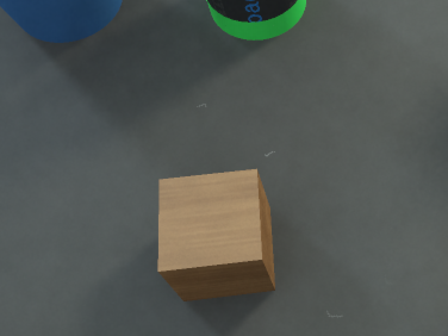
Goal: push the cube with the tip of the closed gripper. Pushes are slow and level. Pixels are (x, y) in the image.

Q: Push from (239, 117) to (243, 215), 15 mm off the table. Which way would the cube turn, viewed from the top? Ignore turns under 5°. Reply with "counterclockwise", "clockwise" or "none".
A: clockwise
